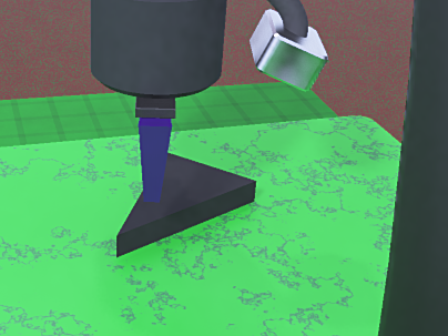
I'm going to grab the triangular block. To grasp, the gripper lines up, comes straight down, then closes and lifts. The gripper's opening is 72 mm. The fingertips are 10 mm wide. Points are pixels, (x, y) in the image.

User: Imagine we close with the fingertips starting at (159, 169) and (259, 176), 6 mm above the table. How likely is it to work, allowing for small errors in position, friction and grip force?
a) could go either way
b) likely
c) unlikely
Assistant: a
